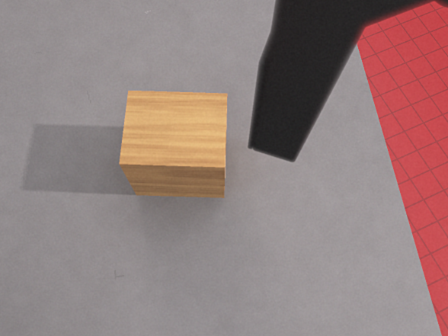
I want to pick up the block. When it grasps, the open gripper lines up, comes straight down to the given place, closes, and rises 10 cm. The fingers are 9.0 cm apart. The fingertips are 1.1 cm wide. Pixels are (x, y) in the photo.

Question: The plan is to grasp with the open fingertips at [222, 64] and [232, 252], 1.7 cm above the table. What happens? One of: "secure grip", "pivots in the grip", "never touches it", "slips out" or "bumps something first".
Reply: secure grip
